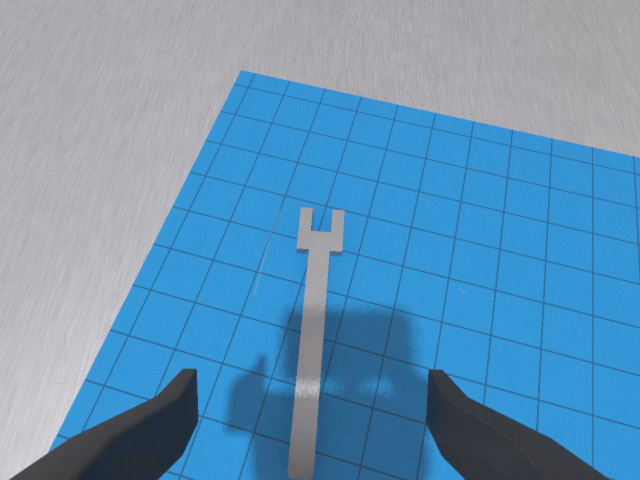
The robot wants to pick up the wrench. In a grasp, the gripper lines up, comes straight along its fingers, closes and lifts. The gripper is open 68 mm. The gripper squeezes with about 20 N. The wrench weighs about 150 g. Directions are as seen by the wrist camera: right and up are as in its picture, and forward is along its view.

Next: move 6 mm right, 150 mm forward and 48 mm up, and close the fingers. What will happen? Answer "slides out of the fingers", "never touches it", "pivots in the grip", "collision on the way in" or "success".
success

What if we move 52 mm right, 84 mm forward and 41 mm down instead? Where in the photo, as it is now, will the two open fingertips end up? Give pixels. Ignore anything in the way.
[351, 418] and [490, 419]

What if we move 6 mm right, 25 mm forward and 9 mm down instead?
[235, 397] and [427, 398]

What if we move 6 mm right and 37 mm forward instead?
[239, 361] and [417, 362]
